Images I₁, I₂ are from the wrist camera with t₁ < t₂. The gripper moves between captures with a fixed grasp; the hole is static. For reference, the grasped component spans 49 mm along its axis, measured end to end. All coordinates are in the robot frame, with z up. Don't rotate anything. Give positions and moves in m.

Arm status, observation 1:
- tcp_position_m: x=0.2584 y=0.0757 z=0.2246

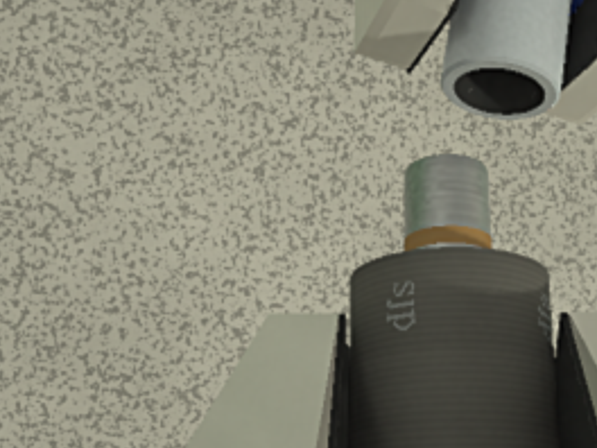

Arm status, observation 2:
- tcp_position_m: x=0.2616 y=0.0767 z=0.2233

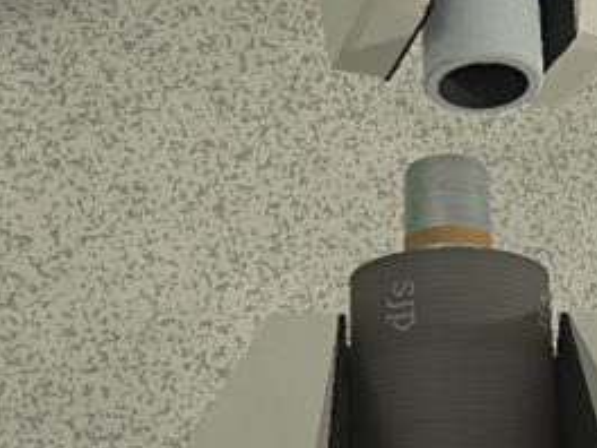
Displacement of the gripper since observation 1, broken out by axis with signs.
x=0.0032 y=0.0010 z=-0.0013

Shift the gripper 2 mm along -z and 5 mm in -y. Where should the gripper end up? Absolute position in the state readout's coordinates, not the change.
x=0.2616 y=0.0717 z=0.2213
